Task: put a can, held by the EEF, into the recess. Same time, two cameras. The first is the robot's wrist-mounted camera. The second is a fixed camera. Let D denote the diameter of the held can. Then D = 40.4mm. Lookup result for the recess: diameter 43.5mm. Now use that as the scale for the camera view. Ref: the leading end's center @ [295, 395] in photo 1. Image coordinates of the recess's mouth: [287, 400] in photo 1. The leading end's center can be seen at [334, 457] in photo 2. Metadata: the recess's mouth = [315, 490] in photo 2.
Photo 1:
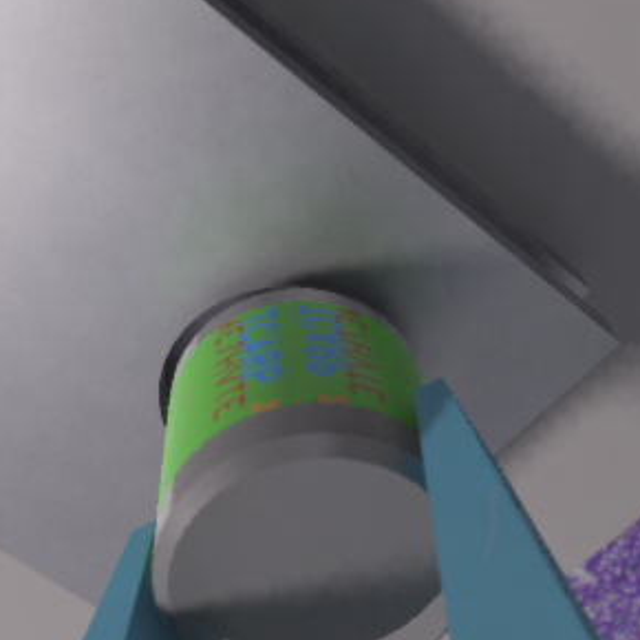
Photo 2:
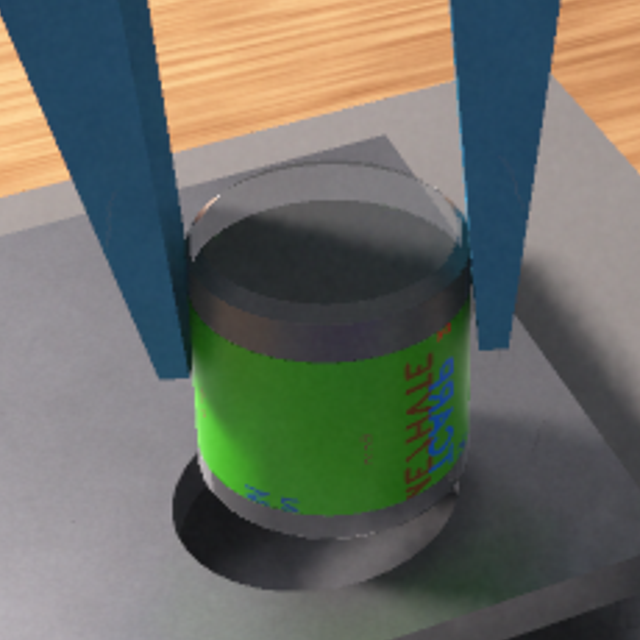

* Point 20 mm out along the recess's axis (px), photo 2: [301, 386]
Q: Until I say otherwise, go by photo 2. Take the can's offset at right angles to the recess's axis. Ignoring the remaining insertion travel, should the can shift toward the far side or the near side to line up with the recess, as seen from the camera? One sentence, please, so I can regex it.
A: It should shift toward the near side.
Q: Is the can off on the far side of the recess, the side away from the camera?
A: Yes
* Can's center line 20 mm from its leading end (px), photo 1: [304, 471]
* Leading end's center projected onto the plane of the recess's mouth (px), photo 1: [296, 381]
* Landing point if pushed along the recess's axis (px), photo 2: [337, 477]
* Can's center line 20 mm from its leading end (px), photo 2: [332, 352]
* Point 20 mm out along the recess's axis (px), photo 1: [285, 480]
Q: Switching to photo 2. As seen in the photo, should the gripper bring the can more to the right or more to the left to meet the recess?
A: It should bring it more to the left.
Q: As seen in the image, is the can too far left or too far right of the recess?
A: Too far right
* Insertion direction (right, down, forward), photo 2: [0.04, 0.84, 0.54]
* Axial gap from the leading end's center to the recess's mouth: 4 mm
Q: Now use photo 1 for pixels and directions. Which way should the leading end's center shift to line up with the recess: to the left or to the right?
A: Left
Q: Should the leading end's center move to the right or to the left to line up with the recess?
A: Left
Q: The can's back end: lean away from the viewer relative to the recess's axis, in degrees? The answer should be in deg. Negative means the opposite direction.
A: -3
